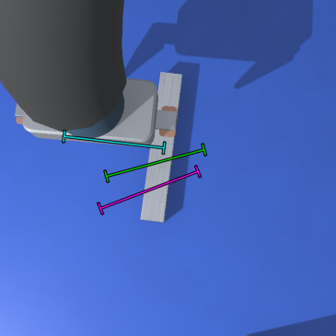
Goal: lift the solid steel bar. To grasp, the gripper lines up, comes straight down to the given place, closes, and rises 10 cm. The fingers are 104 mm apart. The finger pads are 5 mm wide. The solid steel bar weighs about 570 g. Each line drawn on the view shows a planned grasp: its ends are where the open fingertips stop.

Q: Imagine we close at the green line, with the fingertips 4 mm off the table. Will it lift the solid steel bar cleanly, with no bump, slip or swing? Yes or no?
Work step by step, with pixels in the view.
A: Open fingertips: [106, 176] and [204, 149]
Way in: clear.
The fingers overlap it by 17 mm from their tips.
Width at the pads: 28 mm
Once gripped, the pads press on it about 25° from head-on.
Weight: about 570 g
Center of mass: [162, 146], 15 mm horizontally from the middle of where it's gripped
That's more twist than the pads can resist.
Answer: No
